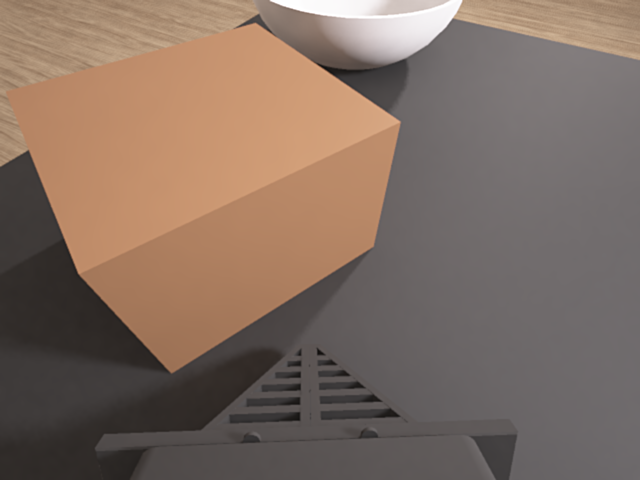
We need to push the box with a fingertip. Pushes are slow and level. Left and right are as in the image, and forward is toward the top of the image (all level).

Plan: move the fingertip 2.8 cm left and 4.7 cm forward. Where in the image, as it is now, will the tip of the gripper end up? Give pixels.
(256, 266)

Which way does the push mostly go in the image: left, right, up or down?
up

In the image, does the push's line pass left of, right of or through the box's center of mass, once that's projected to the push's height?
Through it

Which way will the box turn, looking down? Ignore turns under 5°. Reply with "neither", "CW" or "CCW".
neither
